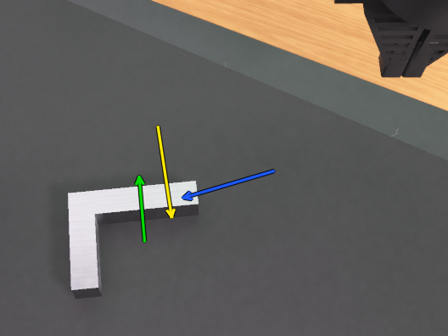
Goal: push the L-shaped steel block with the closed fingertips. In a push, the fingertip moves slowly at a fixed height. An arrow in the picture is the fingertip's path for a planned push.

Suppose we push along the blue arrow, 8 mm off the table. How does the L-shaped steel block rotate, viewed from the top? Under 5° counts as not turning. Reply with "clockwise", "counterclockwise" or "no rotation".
no rotation
